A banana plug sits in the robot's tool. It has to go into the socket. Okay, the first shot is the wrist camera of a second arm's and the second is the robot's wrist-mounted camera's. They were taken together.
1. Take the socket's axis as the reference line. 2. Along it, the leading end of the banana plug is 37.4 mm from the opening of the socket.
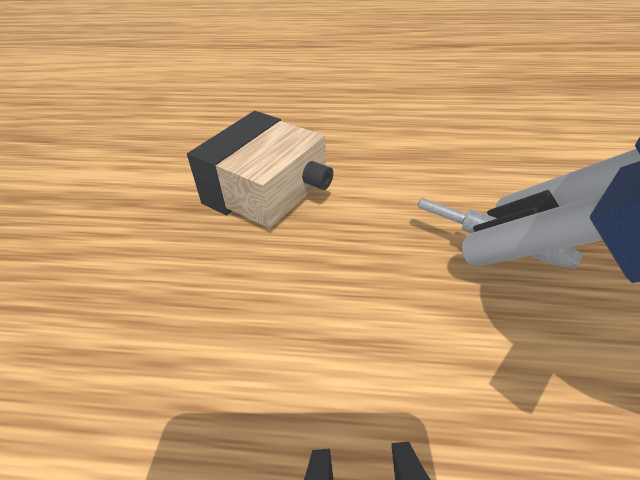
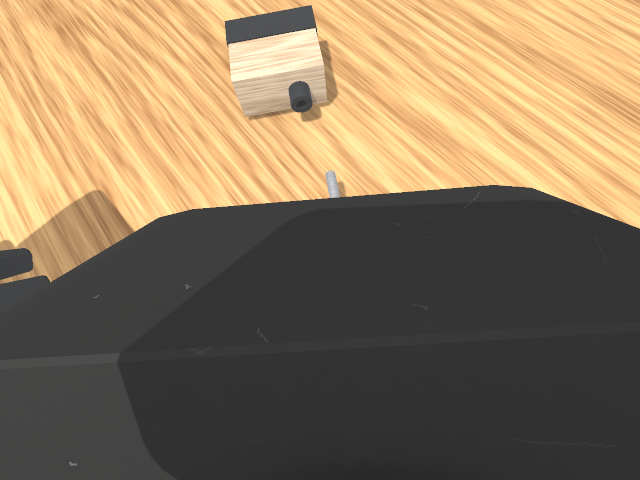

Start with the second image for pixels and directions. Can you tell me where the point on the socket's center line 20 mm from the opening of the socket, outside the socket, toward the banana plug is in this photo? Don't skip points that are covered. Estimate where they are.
(308, 140)
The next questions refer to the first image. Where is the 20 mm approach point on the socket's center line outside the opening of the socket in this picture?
(370, 195)
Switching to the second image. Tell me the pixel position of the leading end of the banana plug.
(329, 172)
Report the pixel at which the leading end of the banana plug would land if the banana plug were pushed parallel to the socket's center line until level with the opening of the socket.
(315, 102)
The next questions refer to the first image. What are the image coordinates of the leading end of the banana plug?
(419, 202)
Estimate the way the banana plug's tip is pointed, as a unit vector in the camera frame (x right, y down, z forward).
[-0.82, -0.38, 0.43]
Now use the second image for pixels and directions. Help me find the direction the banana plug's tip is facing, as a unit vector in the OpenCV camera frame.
[-0.16, -0.90, 0.41]
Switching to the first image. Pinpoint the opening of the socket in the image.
(326, 178)
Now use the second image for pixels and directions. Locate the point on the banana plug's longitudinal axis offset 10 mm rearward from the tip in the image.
(334, 194)
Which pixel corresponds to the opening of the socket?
(301, 104)
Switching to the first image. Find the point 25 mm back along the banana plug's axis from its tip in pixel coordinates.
(485, 226)
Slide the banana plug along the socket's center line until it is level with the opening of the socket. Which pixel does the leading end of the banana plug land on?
(335, 171)
